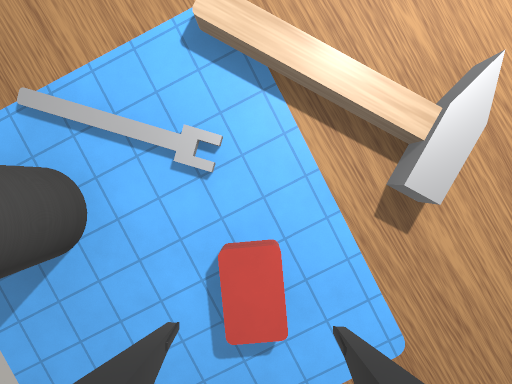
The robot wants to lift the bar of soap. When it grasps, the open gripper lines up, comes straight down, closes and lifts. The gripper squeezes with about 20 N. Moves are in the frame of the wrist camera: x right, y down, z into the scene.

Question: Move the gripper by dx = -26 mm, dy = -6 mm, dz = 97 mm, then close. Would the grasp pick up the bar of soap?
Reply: No

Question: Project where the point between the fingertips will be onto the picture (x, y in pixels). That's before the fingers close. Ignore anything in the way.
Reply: (225, 268)

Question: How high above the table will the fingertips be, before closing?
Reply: 6 mm
